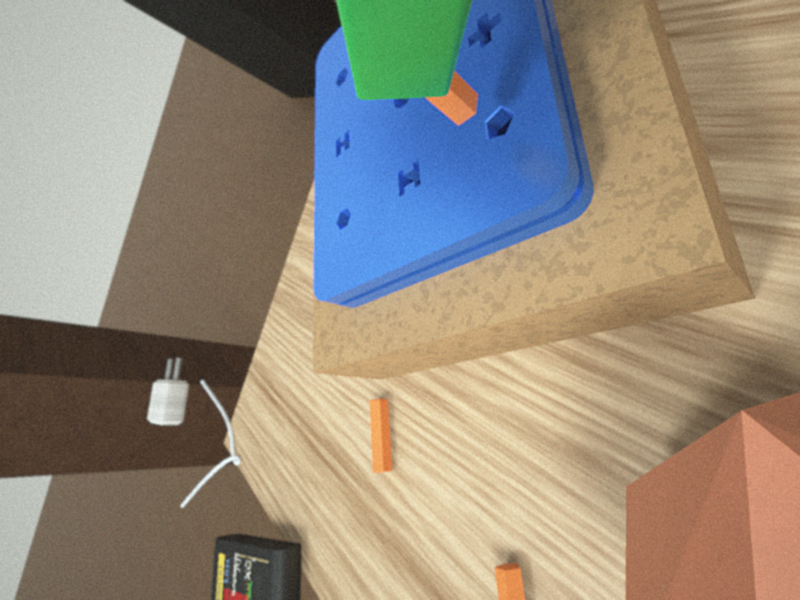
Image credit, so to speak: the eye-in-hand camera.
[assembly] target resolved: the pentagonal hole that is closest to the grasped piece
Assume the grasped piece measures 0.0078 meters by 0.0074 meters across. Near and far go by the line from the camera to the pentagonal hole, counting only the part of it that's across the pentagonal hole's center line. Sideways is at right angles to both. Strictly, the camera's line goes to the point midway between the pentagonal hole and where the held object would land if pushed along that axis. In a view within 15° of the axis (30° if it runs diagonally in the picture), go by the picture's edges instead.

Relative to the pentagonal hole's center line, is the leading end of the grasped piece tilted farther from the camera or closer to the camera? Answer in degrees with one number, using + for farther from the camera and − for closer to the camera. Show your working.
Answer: If it were straight, the grasped piece would be seen about 50° from end-on
It's seen about 50° from end-on
Its back end leans 50 - 50 = 0°
=> 0
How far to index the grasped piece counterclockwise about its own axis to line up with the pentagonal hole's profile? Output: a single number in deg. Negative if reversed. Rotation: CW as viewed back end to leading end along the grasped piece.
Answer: -23
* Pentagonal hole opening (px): [498, 122]
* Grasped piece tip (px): [465, 109]
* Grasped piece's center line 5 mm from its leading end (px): [452, 97]
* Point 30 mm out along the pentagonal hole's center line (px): [416, 53]
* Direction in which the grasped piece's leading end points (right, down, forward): [0.68, 0.21, 0.70]
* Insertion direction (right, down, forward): [0.71, 0.19, 0.68]
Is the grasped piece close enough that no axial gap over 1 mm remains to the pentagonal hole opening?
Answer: No
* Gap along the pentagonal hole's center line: 12.3 mm
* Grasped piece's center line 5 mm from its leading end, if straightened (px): [452, 98]
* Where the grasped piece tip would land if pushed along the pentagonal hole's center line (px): [495, 133]
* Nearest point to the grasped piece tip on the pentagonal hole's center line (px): [468, 97]
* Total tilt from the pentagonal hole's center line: 2°
